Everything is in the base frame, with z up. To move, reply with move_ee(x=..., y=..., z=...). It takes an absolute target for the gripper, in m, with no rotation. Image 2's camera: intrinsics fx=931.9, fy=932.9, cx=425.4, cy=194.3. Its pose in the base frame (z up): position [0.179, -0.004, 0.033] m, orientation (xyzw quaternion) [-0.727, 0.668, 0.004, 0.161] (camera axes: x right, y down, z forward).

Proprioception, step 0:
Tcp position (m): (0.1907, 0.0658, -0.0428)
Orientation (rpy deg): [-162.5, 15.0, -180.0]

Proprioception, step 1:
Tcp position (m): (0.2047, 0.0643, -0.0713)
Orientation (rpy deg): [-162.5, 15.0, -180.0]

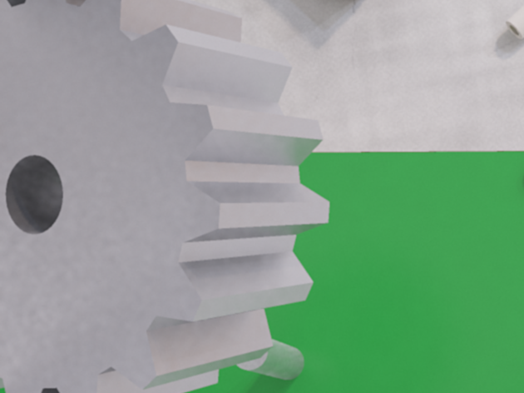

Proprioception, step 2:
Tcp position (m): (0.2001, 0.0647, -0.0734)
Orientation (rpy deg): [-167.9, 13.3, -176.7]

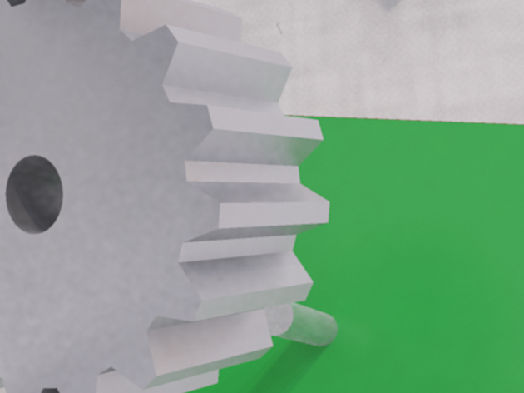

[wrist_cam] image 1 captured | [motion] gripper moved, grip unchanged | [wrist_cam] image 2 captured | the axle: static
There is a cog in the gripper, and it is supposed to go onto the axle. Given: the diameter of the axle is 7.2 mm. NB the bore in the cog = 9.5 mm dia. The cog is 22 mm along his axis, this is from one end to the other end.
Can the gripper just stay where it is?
move_ee(x=0.2001, y=0.0647, z=-0.0734)
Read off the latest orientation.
[-167.9, 13.3, -176.7]
